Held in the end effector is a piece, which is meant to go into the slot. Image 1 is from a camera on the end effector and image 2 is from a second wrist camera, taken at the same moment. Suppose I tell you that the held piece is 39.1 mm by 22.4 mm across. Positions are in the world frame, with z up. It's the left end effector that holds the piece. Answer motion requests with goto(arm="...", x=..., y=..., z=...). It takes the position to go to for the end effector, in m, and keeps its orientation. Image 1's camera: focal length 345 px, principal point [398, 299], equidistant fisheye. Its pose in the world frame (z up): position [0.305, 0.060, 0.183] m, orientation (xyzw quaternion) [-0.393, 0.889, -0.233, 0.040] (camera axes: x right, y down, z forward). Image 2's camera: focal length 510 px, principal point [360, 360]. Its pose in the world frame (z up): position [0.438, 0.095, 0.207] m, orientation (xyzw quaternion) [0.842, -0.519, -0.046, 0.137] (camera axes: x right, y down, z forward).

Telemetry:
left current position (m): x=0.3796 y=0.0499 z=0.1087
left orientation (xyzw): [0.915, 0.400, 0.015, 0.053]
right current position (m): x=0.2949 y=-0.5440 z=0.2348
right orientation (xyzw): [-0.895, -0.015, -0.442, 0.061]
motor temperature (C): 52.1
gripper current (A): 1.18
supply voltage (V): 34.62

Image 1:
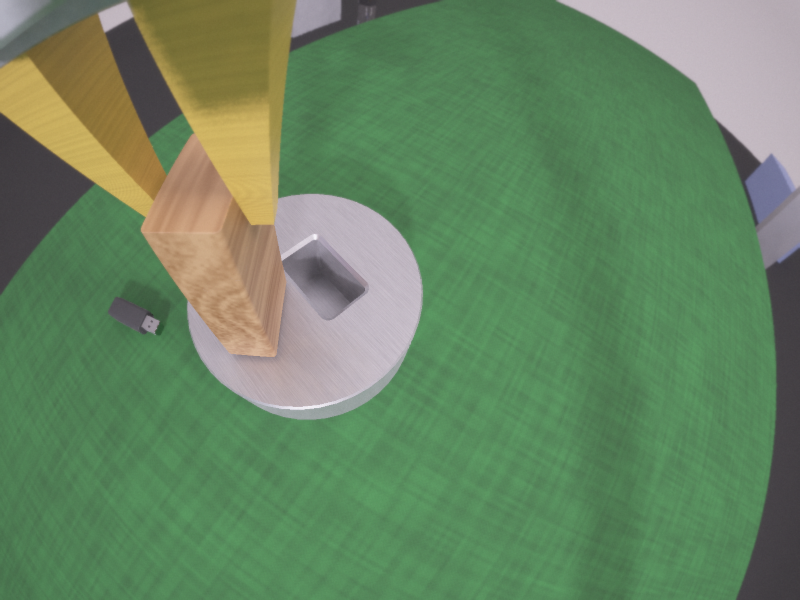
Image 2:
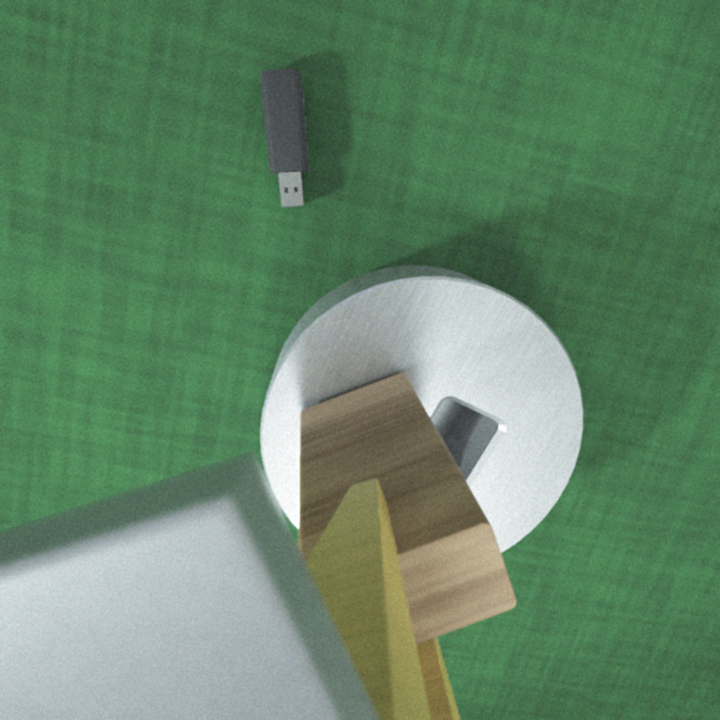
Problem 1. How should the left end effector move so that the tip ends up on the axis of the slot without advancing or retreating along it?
goto(arm="left", x=0.3784, y=0.0139, z=0.1087)
